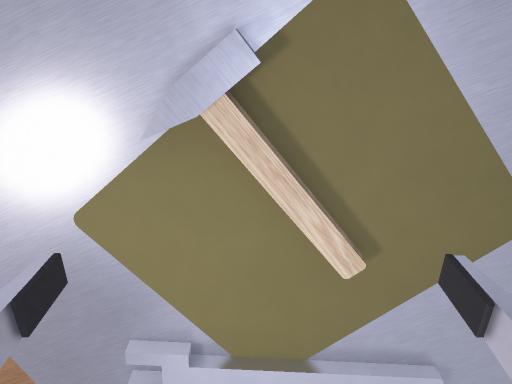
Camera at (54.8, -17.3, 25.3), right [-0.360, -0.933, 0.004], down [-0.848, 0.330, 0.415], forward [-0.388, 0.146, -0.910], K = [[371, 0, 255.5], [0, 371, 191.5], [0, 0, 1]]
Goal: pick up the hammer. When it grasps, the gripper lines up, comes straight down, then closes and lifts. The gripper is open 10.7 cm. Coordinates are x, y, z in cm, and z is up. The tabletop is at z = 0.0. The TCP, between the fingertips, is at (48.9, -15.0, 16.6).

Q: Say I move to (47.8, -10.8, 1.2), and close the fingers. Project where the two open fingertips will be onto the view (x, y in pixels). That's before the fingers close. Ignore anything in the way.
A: (125, 164) and (280, 164)

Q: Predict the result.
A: A finger hits the hammer on the way in.
